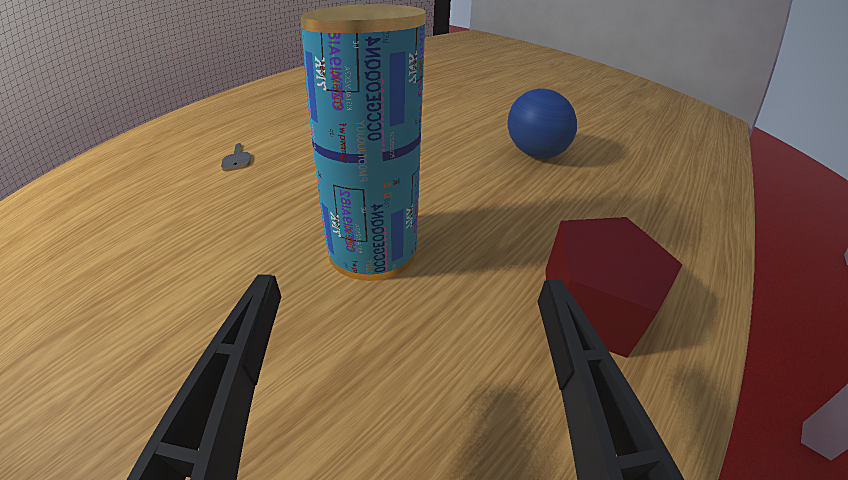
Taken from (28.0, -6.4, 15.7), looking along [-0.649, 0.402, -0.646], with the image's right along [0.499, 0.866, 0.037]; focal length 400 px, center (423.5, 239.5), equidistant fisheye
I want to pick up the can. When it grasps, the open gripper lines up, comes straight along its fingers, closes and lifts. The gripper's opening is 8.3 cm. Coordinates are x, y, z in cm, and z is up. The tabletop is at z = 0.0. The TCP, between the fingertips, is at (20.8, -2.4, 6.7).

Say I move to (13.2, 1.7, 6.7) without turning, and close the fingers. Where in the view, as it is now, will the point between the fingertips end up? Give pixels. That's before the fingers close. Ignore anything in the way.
(409, 154)

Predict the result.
A finger hits the can on the way in.

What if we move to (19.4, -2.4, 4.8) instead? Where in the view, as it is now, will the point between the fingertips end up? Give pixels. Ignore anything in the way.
(391, 302)

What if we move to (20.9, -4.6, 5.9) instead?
(345, 334)

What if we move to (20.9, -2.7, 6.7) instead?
(400, 296)

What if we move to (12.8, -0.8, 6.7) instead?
(356, 163)
